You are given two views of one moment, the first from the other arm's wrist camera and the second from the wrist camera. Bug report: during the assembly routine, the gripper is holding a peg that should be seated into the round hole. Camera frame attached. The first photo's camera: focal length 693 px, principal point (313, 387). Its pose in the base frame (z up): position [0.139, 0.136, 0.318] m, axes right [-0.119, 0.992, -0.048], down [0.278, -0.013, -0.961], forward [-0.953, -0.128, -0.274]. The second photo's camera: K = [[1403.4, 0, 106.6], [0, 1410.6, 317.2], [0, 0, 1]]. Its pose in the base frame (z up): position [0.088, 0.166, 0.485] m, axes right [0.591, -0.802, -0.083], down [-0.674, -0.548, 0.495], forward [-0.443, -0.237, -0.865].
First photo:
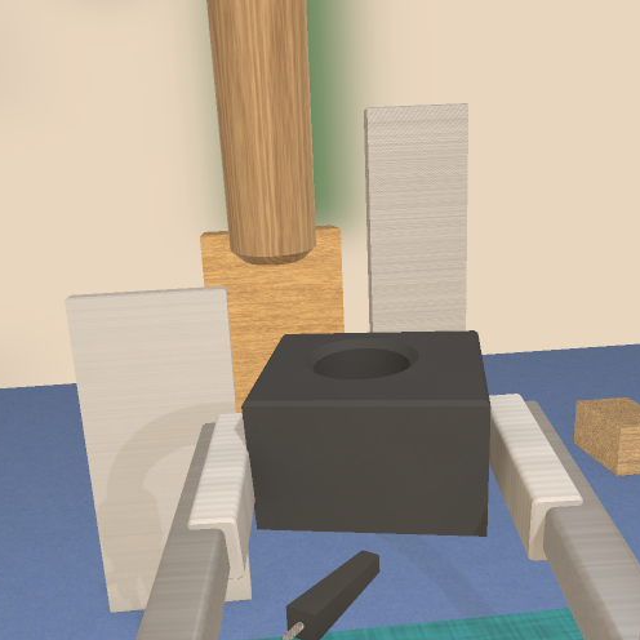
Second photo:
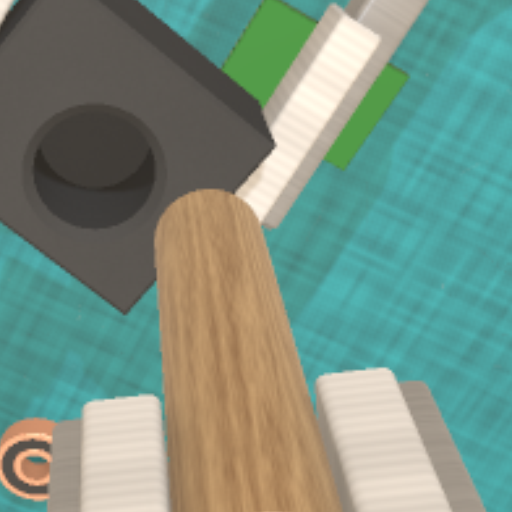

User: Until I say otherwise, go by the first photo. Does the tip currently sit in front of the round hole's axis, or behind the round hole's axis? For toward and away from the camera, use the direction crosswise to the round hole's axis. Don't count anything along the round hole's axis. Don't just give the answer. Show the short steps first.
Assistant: The first photo: tip at (274, 257), round hole at (361, 357)
The second photo: tip at (207, 236), round hole at (94, 174)
Let g be the gap along the axis, d the offset away from the first photo's camera, and s the offset to the right in the first photo
s ≈ -14.9 mm
In the first photo it looks 18.5 mm out along the axis: 0.93 g + 0.36 d + 0.02 s = 18.5
In the second photo it looks 8.4 mm out along the axis: 0.32 g + 0.84 d - 0.45 s = 8.4
Solving: g = 22.8 mm, d = -6.7 mm
Final answer: In front

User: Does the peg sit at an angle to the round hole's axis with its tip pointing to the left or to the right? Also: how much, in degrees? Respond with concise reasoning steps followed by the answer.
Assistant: Tip at (274, 257)
30 mm back along its center line: (261, 71)
If it were straight, that would be at (255, 71)
The difference has a component of 5.7 px to the right
At about 6.26 px/mm, that's 5.7 / 6.26 = 0.9 mm
Its back end leans asin(0.9 / 30) = 2° that way, so its tip points to the left
Final answer: 2° left
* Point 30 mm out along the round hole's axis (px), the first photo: (353, 202)
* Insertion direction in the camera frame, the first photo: [0.07, 0.92, 0.39]
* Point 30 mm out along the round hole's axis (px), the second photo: (93, 245)
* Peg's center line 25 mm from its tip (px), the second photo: (219, 301)
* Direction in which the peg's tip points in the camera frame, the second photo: [0.01, -0.37, 0.93]
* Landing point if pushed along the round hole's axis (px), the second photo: (197, 184)
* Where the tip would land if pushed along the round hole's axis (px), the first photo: (285, 375)

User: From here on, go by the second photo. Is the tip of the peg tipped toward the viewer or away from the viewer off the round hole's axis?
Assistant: Away
